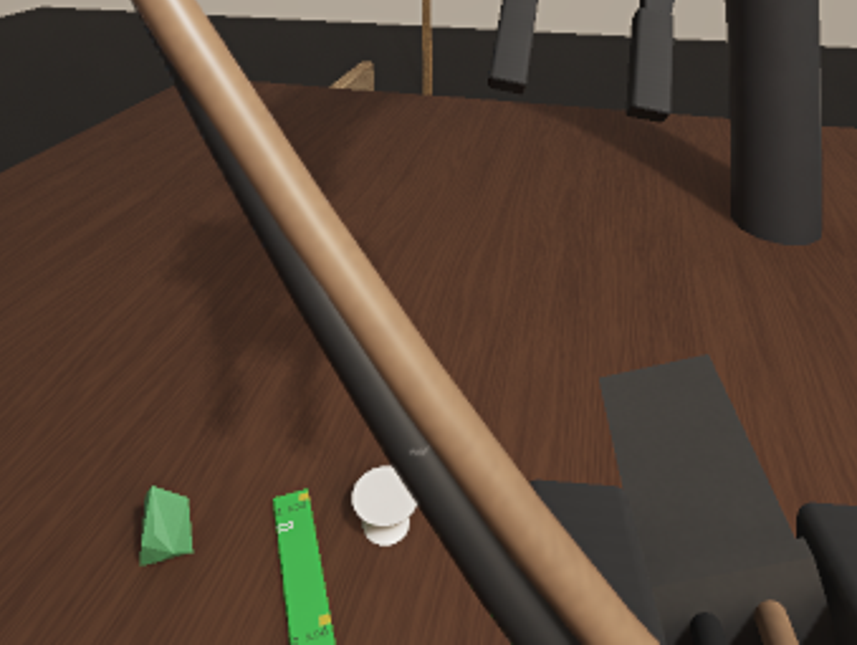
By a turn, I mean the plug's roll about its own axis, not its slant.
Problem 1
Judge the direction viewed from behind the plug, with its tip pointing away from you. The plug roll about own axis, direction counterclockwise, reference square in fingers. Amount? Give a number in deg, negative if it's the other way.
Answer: 17
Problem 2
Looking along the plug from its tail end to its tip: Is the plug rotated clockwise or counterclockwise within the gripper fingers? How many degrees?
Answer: 17 deg counterclockwise
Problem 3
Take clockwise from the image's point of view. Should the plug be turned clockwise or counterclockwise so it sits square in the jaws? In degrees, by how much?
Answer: 17 deg clockwise
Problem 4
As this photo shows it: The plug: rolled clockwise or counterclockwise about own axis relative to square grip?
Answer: counterclockwise
